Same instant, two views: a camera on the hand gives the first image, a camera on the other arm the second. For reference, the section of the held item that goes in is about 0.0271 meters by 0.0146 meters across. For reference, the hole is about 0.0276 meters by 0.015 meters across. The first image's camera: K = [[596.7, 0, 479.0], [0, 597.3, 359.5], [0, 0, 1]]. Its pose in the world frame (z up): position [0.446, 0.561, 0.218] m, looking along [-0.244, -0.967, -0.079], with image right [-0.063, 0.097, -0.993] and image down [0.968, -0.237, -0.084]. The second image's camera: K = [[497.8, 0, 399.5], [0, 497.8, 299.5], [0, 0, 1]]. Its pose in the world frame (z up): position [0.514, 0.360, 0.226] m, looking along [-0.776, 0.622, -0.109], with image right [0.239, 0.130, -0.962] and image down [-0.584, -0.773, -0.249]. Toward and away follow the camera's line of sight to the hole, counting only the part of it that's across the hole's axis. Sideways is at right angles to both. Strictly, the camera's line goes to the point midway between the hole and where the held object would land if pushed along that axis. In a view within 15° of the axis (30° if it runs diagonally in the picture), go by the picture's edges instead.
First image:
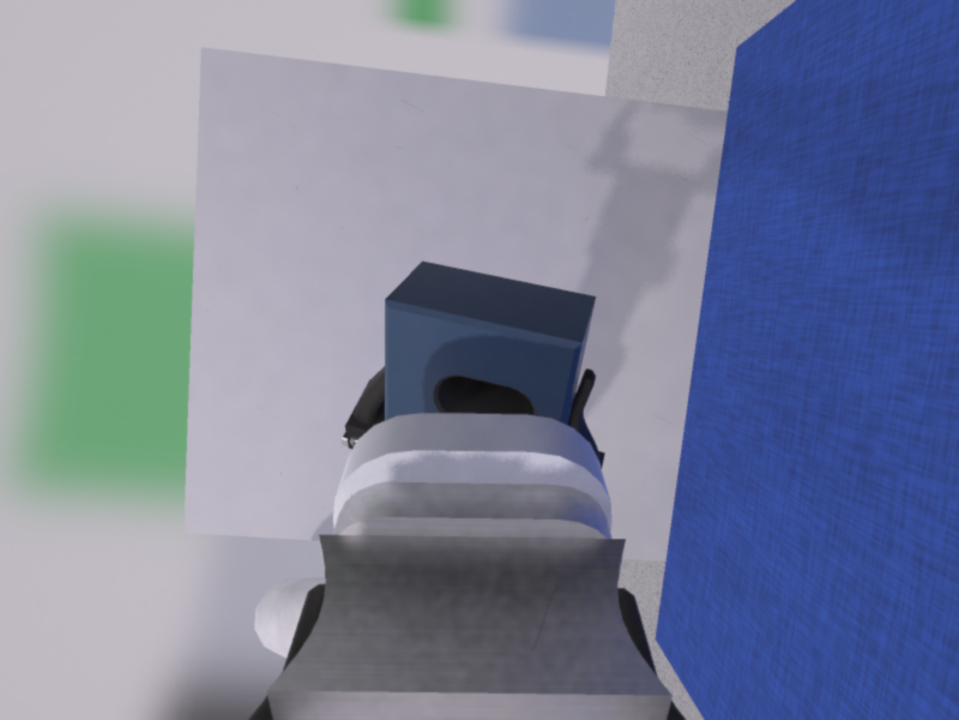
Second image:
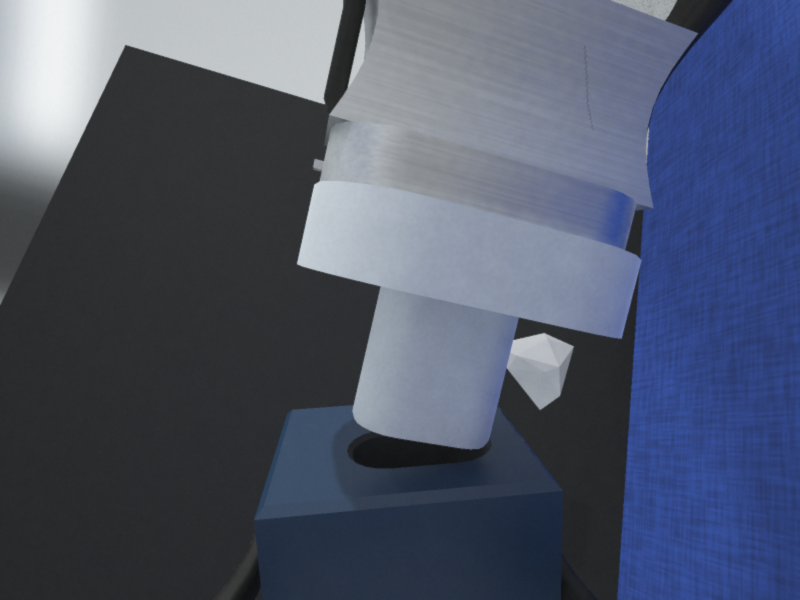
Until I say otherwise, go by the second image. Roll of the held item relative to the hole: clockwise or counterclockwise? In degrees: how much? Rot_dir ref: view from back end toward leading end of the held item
counterclockwise, 5°

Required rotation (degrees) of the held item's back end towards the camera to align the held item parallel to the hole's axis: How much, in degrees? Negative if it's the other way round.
8

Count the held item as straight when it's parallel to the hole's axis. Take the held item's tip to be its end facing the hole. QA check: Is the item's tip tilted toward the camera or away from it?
The tip is tilted 8° toward the camera.

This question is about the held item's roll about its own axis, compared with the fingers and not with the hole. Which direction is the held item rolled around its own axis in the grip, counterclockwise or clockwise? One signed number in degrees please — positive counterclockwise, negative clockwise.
0

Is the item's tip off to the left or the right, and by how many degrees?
The left, 15°

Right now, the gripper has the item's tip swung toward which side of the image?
Left

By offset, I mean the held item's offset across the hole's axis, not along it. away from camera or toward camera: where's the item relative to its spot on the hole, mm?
toward camera, 5.7 mm

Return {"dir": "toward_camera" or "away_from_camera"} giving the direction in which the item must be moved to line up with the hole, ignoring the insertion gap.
{"dir": "away_from_camera"}

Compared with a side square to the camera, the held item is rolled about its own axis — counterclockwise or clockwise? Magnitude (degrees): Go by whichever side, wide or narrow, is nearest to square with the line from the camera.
counterclockwise, 17°
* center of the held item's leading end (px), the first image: [474, 435]
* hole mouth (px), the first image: [483, 406]
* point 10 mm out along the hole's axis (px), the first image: [473, 428]
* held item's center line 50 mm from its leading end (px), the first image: [471, 581]
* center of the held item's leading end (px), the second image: [419, 429]
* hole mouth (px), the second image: [419, 444]
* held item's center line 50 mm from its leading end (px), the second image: [480, 172]
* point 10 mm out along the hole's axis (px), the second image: [417, 398]
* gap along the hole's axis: 6.0 mm
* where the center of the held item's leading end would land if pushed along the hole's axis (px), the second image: [421, 458]
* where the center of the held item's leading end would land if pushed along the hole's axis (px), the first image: [480, 422]
